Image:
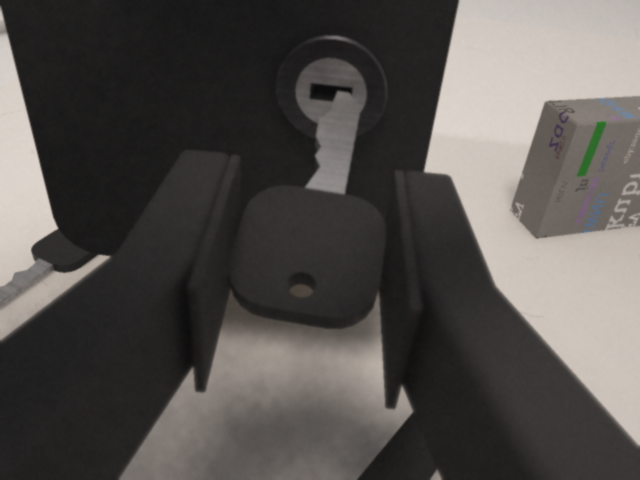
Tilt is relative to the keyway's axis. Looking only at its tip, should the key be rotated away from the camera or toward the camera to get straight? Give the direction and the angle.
Away from the camera, 18°
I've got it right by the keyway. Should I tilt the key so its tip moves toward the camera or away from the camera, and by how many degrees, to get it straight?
Tip away from the camera, 18°
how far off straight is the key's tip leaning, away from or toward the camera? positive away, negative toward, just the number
-18°
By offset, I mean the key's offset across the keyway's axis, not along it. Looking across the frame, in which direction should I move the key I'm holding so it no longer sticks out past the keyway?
To the left.
